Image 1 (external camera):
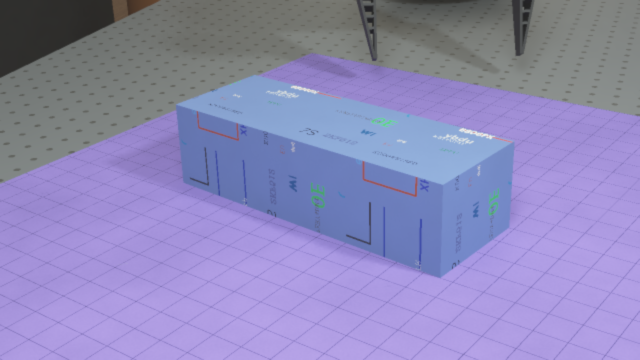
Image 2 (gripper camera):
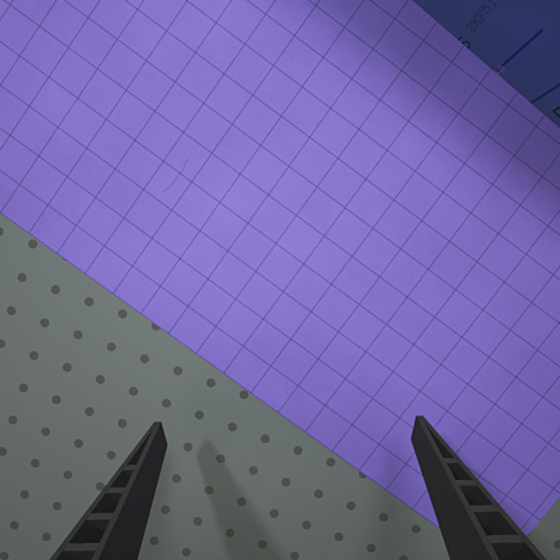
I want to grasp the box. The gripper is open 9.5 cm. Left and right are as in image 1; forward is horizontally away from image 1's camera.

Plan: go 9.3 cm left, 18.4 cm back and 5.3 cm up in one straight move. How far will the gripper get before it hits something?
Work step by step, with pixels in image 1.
Path of the gripper's tip: (447, 57) to (301, 70)
Height above the table: 1.7 cm to 7.0 cm
Nothing is in the way.
Answer: All the way
